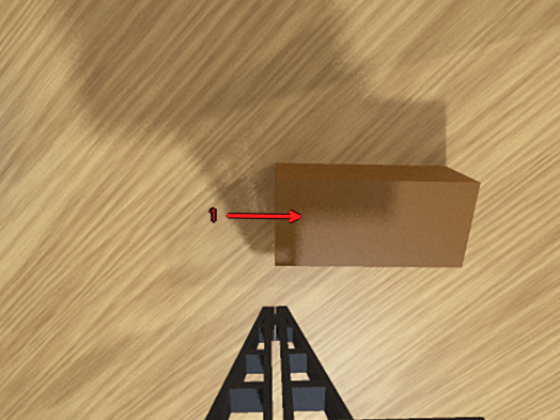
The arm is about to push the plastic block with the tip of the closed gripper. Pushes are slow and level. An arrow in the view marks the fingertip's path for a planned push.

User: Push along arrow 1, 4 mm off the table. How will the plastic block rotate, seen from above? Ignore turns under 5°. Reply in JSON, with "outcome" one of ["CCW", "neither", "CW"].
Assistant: {"outcome": "neither"}
